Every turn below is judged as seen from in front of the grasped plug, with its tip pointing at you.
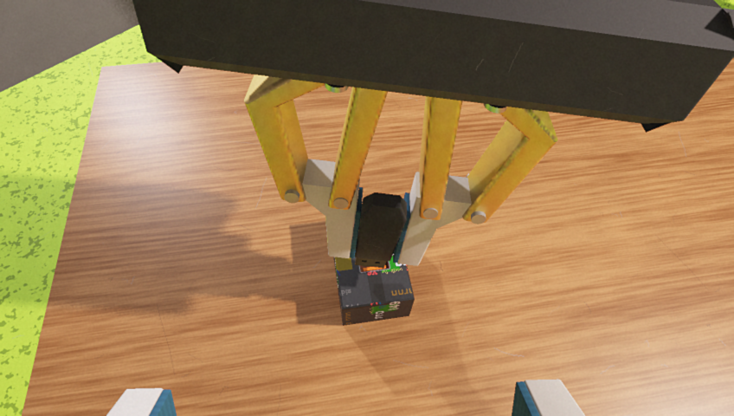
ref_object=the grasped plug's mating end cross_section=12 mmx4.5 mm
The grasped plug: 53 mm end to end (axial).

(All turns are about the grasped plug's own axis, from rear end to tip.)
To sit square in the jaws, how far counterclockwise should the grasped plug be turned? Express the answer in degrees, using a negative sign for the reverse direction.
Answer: 0
